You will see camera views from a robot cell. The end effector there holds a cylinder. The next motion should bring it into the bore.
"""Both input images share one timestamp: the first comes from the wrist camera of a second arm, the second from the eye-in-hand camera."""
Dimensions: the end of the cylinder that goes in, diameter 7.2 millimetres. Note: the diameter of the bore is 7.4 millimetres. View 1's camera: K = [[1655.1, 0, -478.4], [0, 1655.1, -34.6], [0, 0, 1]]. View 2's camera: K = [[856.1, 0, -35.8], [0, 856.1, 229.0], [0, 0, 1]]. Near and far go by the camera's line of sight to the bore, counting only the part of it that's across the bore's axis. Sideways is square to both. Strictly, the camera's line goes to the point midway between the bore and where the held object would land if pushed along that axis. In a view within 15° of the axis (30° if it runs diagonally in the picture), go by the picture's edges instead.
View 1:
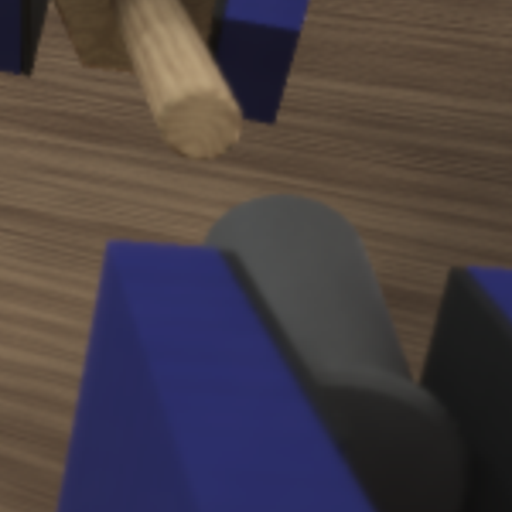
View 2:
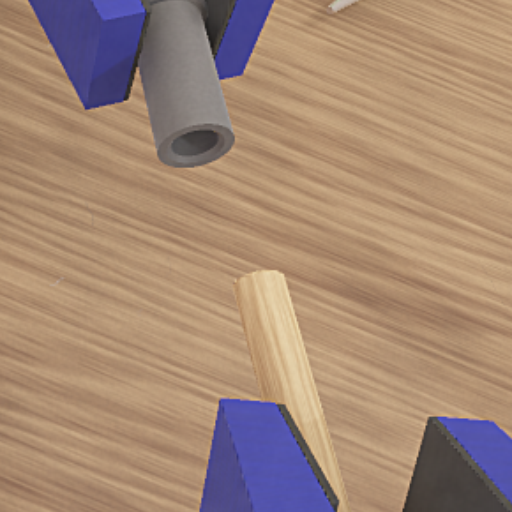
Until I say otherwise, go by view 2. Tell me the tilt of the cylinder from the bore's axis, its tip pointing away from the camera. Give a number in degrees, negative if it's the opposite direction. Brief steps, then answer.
Tip at (257, 277)
20 mm back along its center line: (295, 418)
If it were straight, that would be at (293, 415)
The difference has a component of 4.2 px farther from the camera
At about 1.97 px/mm, that's 4.2 / 1.97 = 2.1 mm
Its rear end leans asin(2.1 / 20) = 6° that way, so its tip points closer to the camera
Answer: -6
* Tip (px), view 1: (201, 125)
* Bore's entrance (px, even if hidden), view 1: (282, 263)
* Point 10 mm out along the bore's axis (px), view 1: (265, 203)
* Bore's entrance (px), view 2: (195, 146)
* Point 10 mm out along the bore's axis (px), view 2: (209, 201)
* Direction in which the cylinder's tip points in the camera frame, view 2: [-0.12, -0.91, 0.40]
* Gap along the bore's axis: 23.2 mm
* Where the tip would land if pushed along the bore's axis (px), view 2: (221, 143)
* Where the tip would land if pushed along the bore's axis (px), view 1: (228, 249)
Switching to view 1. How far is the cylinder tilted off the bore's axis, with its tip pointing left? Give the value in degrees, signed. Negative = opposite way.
-5
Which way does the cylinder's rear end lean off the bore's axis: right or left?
Left
